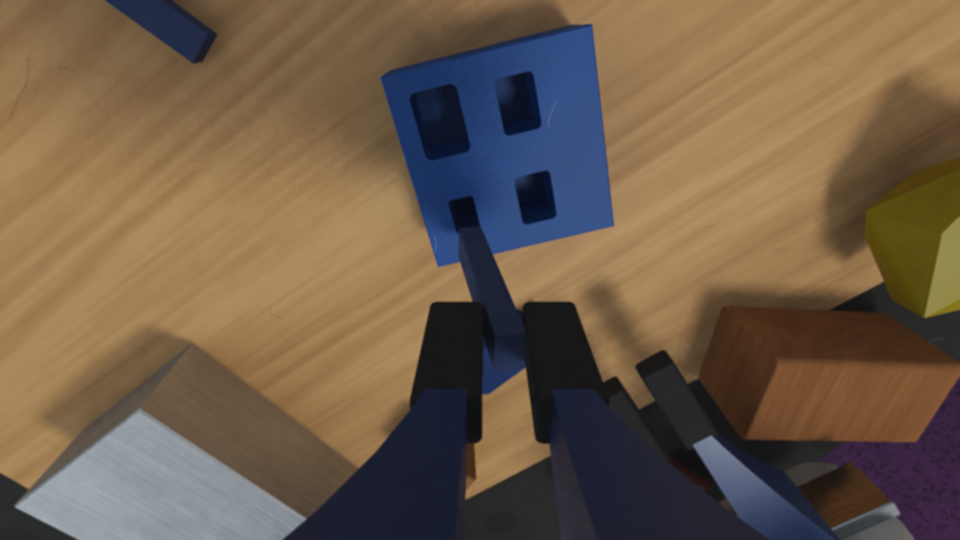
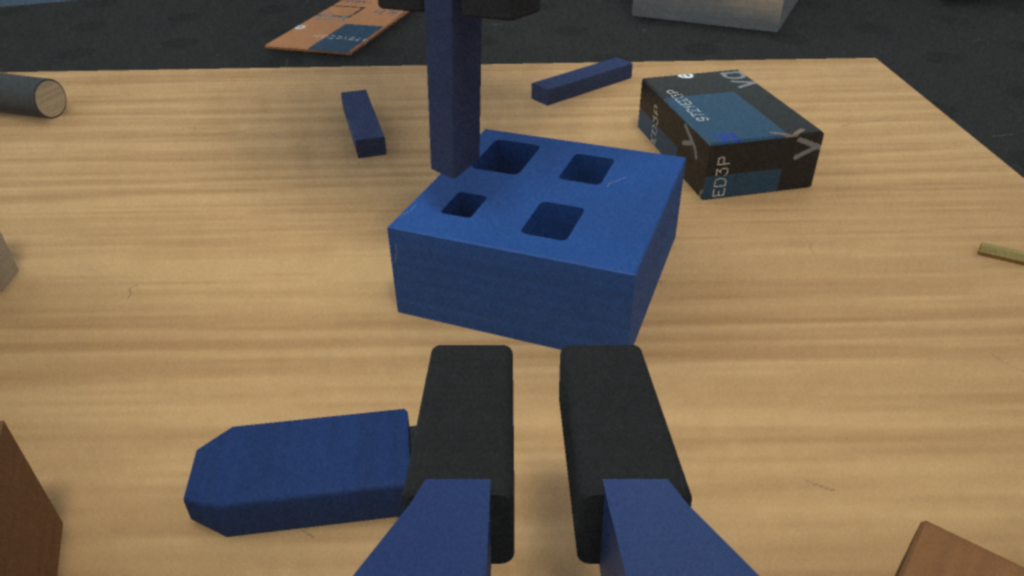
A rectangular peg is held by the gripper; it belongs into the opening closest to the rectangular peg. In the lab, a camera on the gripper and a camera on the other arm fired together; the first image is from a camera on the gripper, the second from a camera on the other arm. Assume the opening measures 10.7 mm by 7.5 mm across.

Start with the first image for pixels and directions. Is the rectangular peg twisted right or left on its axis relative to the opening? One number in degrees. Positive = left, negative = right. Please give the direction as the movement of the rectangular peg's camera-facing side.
-13
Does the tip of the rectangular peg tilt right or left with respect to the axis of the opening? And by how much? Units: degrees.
8 deg left
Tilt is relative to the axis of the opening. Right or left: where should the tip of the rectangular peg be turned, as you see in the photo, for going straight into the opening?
right
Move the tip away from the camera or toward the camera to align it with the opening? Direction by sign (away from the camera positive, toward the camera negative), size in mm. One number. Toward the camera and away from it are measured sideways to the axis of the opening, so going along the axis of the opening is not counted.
-4
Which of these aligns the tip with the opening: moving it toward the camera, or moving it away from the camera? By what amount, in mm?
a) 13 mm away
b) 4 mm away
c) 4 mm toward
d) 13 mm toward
c
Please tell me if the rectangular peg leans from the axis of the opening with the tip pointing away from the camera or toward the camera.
toward
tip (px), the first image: (469, 242)
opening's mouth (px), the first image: (464, 215)
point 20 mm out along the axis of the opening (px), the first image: (466, 242)
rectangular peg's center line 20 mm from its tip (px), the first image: (484, 283)
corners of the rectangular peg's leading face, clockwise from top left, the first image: (458, 228), (481, 226), (481, 256), (458, 258)
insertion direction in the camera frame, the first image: [-0.07, -0.45, 0.89]
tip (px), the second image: (455, 163)
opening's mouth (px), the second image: (464, 204)
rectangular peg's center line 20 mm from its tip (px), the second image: (454, 78)
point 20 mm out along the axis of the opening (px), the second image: (459, 121)
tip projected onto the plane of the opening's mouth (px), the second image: (458, 212)
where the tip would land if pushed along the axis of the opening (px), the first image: (468, 226)
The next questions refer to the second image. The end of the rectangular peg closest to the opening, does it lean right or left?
It leans left.
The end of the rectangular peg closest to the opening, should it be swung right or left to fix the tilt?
It should be swung right.
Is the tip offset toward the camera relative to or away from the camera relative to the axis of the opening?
toward
